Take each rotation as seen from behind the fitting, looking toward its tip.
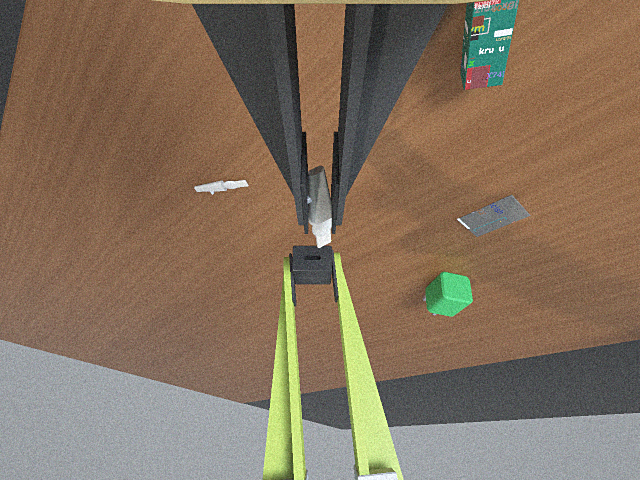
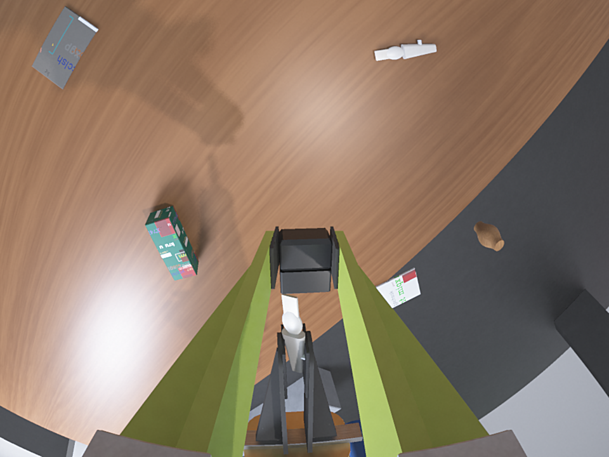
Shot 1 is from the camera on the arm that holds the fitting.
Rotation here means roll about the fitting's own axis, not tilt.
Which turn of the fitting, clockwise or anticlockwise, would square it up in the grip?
clockwise
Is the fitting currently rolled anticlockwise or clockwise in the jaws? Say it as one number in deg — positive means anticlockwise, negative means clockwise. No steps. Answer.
+29
